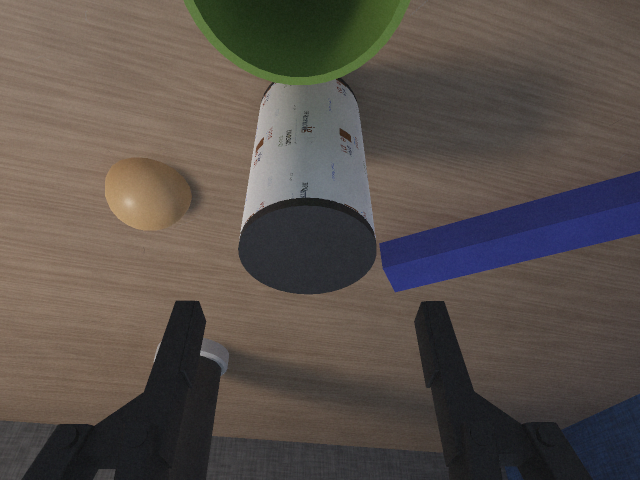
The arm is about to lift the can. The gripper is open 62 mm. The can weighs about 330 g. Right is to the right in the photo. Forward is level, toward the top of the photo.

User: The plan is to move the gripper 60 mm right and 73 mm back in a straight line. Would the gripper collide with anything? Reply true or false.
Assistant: false
